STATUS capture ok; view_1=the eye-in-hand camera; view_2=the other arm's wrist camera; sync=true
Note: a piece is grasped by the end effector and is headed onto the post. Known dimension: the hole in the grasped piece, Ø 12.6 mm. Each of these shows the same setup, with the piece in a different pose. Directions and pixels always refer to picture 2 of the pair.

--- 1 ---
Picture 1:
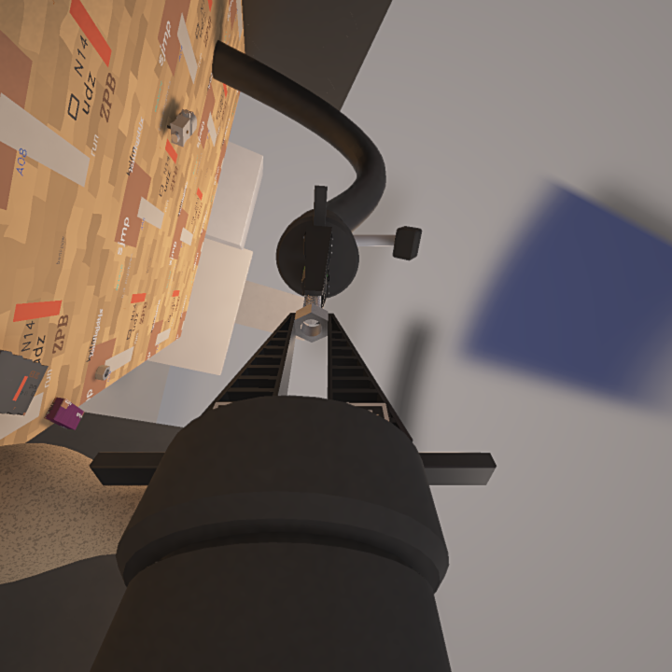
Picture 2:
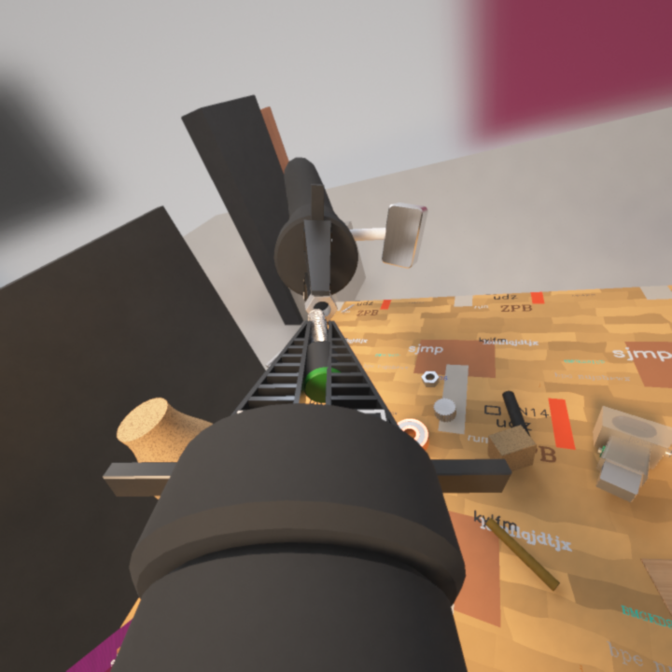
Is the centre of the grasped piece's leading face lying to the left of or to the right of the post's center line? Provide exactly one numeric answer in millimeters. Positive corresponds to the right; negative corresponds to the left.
4.2
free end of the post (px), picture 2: (316, 316)
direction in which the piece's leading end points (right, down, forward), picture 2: [0.15, 0.54, -0.83]

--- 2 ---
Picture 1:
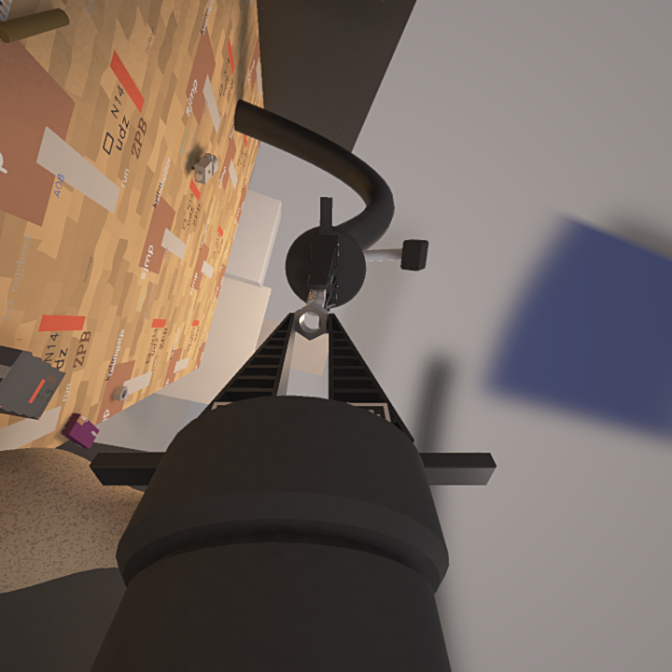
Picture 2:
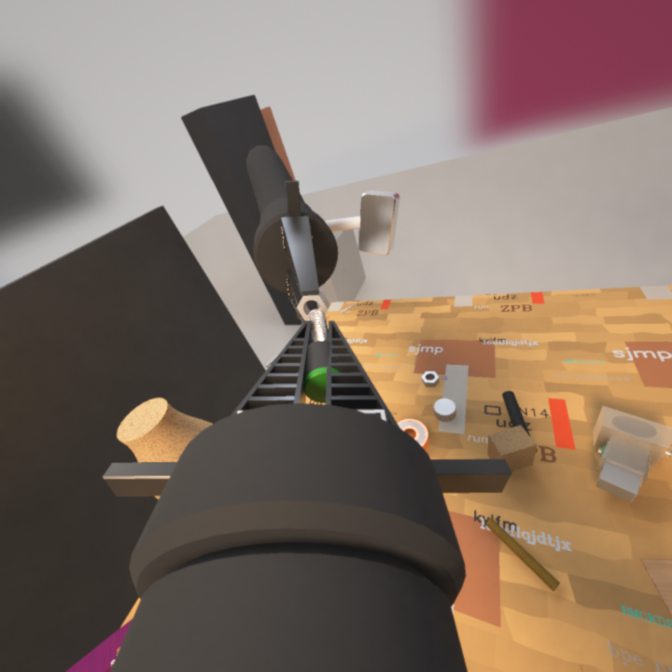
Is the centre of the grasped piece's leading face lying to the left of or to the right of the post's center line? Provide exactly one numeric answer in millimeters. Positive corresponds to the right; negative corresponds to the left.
-2.6
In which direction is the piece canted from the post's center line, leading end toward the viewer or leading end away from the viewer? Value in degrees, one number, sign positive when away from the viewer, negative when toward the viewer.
-8
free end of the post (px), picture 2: (316, 316)
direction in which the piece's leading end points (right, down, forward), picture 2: [-0.13, 0.44, -0.89]
